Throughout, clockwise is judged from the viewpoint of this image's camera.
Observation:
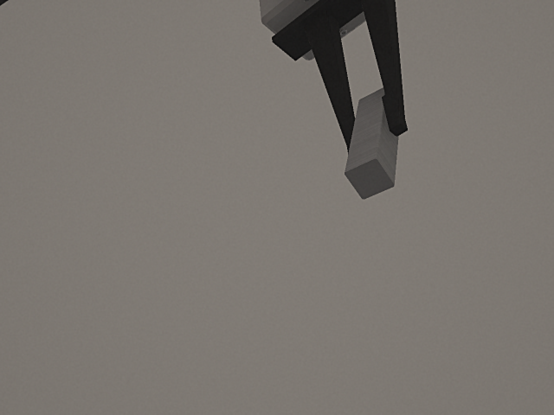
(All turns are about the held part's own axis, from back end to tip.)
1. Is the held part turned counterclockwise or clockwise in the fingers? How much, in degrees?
6° clockwise
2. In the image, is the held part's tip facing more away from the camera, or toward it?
toward
